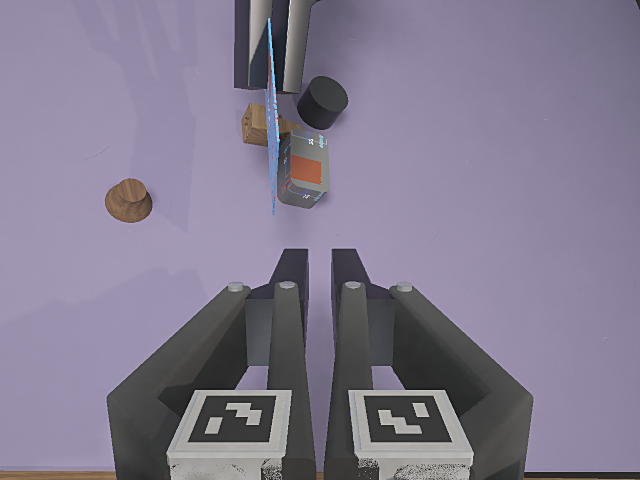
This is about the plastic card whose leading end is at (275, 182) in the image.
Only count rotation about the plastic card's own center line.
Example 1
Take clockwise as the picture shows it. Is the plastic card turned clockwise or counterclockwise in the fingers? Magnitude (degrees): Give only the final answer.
17.9 degrees counterclockwise

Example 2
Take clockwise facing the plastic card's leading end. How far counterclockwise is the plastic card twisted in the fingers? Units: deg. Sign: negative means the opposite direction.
17.9

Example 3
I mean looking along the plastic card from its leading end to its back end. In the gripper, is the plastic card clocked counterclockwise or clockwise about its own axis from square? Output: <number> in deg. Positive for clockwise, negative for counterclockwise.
-17.9

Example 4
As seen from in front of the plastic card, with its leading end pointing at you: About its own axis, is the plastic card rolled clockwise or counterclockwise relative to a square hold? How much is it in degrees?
17.9 degrees counterclockwise
